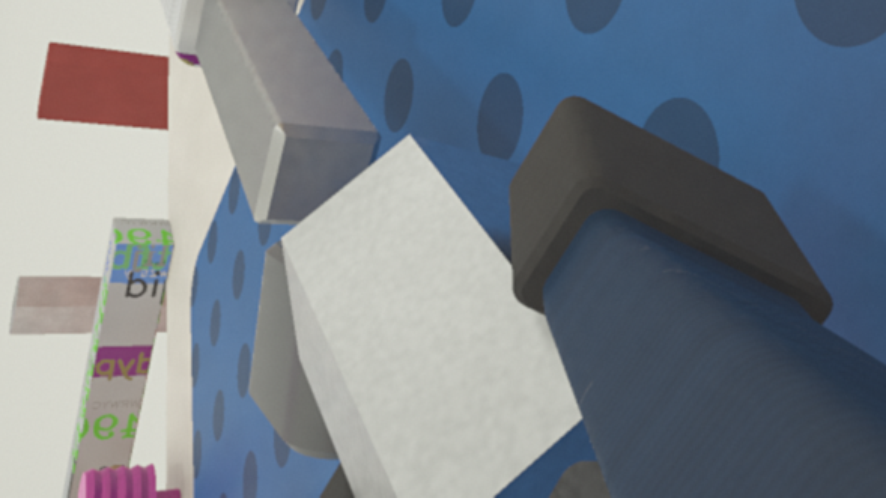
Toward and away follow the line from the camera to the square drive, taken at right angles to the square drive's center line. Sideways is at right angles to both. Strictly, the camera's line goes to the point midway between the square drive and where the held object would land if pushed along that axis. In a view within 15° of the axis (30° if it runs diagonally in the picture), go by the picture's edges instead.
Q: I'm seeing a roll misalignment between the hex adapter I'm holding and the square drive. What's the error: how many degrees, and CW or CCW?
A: 10.4° CW

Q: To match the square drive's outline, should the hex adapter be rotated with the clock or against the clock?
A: against

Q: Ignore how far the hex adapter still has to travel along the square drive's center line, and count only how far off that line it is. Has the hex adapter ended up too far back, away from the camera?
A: No

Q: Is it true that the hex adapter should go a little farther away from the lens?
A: Yes

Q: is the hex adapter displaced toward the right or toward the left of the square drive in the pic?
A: toward the right

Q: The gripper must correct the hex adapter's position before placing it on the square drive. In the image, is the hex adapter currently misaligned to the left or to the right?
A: To the right

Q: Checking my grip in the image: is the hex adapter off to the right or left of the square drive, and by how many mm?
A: Right, 4 mm

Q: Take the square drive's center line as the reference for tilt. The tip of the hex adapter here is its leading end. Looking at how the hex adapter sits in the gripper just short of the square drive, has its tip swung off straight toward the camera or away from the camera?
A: Its tip has swung 4.5° toward the camera.
